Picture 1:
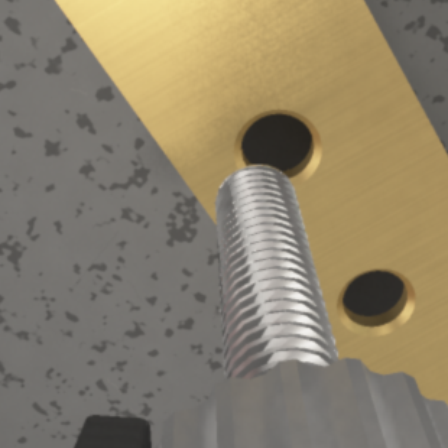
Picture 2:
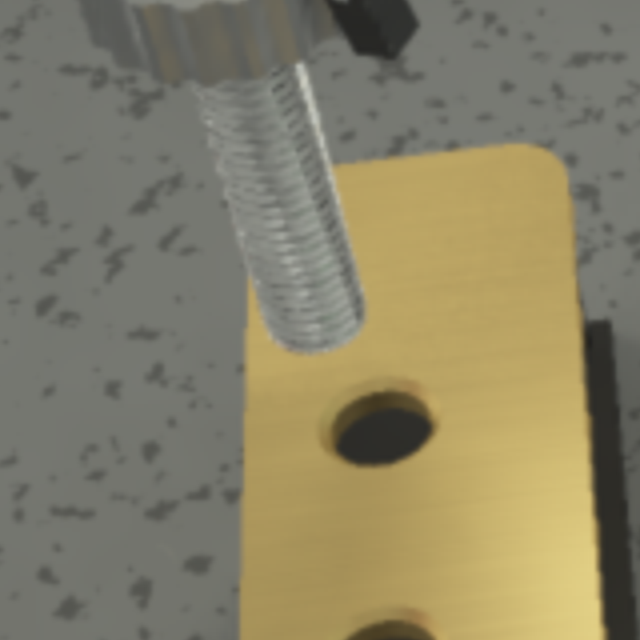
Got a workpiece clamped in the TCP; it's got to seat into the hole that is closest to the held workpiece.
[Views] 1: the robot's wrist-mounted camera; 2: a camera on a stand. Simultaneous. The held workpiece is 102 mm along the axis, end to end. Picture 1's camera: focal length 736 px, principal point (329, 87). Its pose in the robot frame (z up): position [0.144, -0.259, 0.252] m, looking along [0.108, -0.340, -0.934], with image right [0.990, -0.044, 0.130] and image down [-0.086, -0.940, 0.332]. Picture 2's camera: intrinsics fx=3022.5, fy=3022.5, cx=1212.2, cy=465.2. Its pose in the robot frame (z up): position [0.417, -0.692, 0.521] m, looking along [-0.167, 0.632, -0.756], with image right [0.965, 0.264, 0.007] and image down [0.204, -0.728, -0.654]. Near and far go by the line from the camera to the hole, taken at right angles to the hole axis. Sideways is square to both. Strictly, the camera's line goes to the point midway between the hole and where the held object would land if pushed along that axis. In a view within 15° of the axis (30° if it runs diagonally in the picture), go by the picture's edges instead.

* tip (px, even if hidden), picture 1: (255, 199)
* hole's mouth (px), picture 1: (278, 150)
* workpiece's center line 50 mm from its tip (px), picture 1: (276, 333)
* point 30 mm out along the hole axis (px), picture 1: (286, 201)
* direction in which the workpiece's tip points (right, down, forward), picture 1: [-0.17, -0.34, 0.92]
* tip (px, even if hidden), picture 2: (317, 320)
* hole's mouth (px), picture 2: (379, 421)
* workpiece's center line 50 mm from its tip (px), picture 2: (265, 136)
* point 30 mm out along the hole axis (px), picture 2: (348, 319)
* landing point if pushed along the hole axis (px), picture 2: (346, 413)
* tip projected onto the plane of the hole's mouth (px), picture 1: (252, 152)
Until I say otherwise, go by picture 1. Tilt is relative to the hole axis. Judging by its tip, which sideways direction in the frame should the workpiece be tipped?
Right
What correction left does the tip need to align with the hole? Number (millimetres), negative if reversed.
-7.3
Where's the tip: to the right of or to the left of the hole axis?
left
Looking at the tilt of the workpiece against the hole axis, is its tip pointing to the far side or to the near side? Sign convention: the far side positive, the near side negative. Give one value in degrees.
-1
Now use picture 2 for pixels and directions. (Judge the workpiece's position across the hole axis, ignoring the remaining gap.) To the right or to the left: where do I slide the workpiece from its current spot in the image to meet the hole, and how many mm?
To the right, 5.6 mm
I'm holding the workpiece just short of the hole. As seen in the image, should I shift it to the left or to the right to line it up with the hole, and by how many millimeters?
To the right, 5.6 mm
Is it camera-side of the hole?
No.
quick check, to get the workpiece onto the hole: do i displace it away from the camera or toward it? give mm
toward the camera, 4.6 mm
